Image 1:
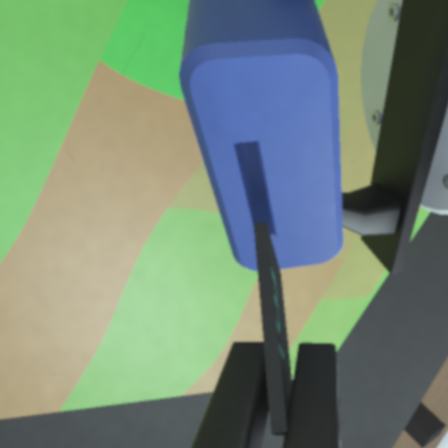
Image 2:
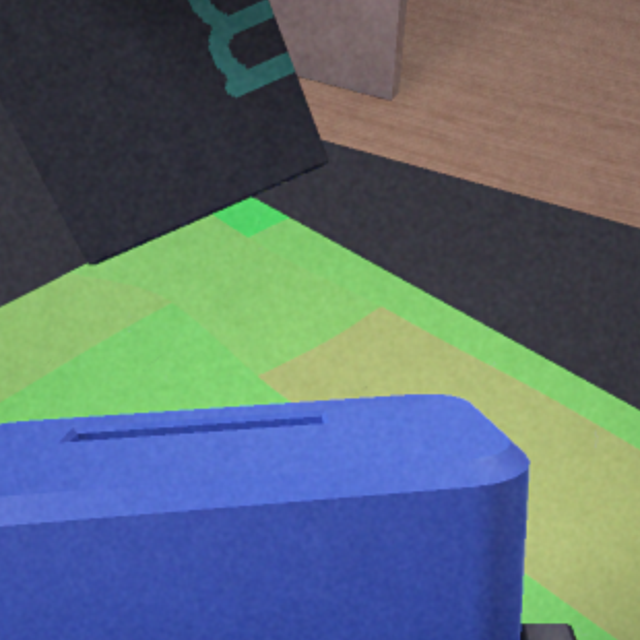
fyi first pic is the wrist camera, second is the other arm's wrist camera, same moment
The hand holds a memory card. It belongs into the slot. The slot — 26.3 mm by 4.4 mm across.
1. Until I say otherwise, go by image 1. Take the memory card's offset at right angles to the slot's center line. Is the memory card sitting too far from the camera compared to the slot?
No

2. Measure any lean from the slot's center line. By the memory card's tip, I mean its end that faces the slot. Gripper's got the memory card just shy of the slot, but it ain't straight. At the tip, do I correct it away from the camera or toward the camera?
Away

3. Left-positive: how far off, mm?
-1.7 mm

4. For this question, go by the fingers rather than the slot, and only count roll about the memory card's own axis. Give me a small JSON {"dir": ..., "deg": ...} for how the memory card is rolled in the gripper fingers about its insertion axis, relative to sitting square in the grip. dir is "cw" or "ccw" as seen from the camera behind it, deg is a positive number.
{"dir": "cw", "deg": 5}

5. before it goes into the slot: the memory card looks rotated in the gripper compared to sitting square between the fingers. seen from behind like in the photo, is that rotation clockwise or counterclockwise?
clockwise
